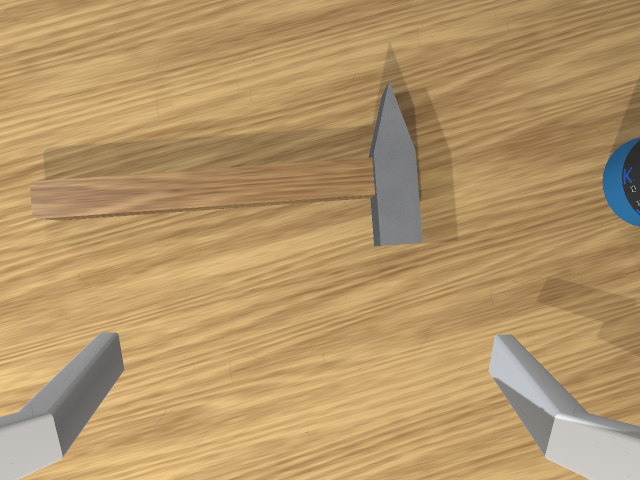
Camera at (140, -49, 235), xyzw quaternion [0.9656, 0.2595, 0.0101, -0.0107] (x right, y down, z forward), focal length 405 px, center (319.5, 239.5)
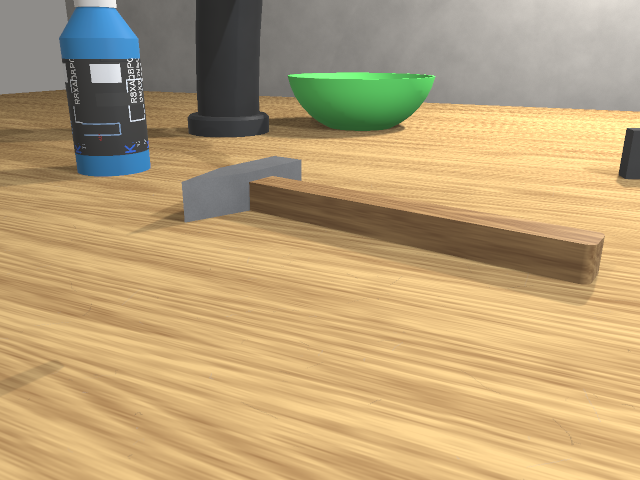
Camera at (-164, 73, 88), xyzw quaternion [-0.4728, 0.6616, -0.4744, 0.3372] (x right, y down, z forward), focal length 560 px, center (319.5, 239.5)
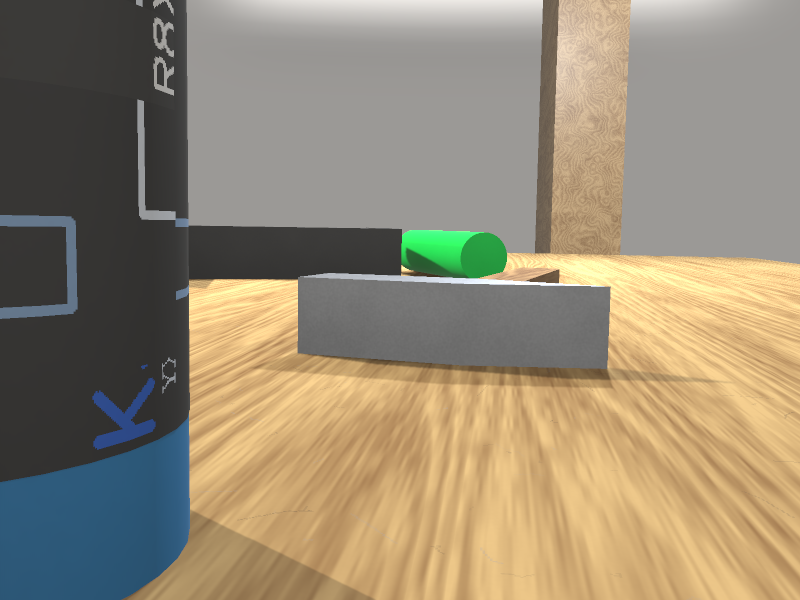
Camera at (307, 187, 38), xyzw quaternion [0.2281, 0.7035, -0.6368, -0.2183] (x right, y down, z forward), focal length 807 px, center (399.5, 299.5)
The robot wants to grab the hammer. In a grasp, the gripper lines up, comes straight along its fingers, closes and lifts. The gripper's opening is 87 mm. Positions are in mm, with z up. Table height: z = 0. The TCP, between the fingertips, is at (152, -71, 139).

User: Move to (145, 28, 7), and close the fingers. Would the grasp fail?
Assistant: No.
